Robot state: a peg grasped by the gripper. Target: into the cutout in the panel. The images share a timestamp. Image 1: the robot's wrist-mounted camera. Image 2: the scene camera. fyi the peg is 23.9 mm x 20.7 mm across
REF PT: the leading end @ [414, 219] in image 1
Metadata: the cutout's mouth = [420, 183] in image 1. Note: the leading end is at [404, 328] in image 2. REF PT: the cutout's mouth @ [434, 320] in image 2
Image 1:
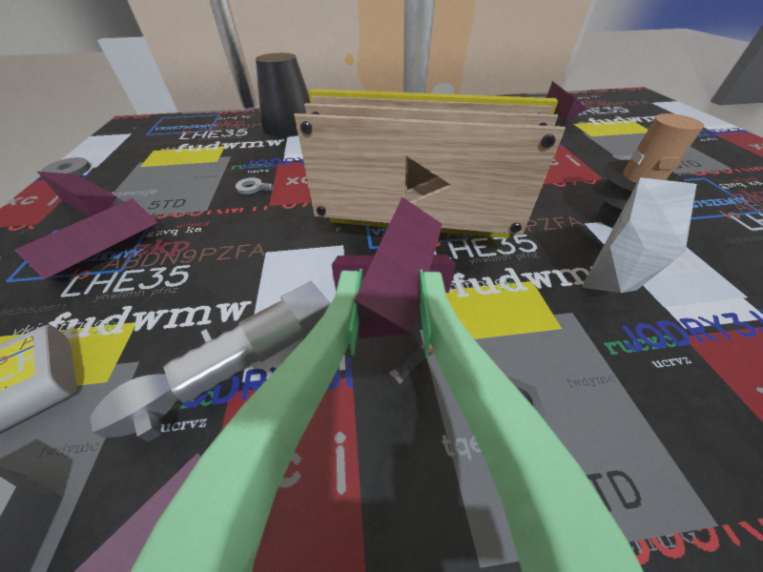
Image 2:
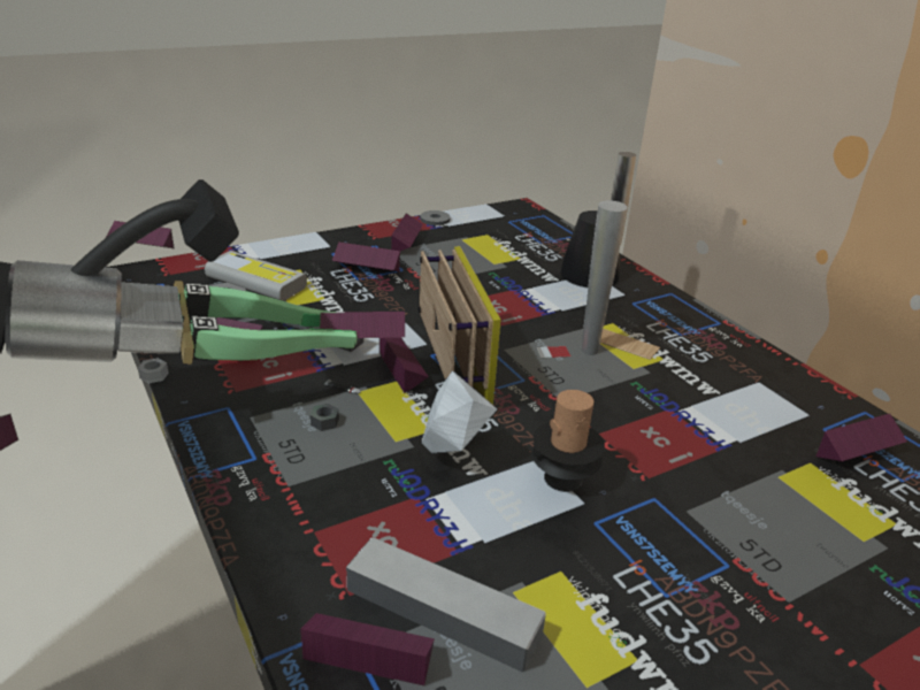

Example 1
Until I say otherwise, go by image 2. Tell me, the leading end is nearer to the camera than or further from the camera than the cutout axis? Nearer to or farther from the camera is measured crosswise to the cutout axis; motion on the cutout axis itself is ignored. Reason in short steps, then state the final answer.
Image 2: leading end at [404, 328], cutout at [434, 320]
Image 1: leading end at [414, 219], cutout at [420, 183]
Let g be the gap along the axis, d the offset away from image 2's camera, and s the offset downward in image 2
s ≈ 5.3 mm
In image 2 it looks 24.6 mm out along the axis: 0.98 g + 0.19 d = 24.6
In image 1 it looks 0.3 mm across the axis (right is positive): -0.83 d + 0.56 s = 0.3
Solving: g = 24.5 mm, d = 3.2 mm
Answer: Further
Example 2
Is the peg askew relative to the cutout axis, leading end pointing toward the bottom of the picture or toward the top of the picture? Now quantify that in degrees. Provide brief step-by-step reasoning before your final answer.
Leading end at [404, 328]
50 mm back along its center line: [341, 329]
If it were straight, that would be at [342, 333]
The difference has a component of 3.8 px toward the top of the picture
At about 1.26 px/mm, that's 3.8 / 1.26 = 3.0 mm
Its rear end leans asin(3.0 / 50) = 3° that way, so its leading end points toward the bottom of the picture
Answer: Down, 3 deg
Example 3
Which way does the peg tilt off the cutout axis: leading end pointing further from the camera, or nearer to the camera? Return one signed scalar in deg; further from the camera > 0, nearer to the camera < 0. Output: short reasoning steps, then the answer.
If it were straight, the peg would be seen about 81° from end-on
It's seen about 88° from end-on
Its rear end leans 88 - 81 = 7° further from the camera, so its leading end points nearer to the camera
Answer: -7
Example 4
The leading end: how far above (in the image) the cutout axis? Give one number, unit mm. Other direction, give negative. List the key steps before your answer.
Leading end at [404, 328], cutout at [434, 320]
Gap along the axis ≈ 24.4 mm
Pushed straight in, it lands at [434, 326]
Its miss has a component of 6.6 px toward the bottom of the picture
Scale that way ≈ 1.24 px/mm
Offset = 6.6 / 1.24 = 5.3 mm
Answer: -5.3
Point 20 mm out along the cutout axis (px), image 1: [416, 204]
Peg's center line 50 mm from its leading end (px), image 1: [387, 291]
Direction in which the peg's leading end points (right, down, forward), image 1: [0.29, -0.71, 0.64]
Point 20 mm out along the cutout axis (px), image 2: [410, 321]
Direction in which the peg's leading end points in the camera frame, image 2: [0.99, -0.01, 0.11]
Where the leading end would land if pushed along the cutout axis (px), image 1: [419, 193]
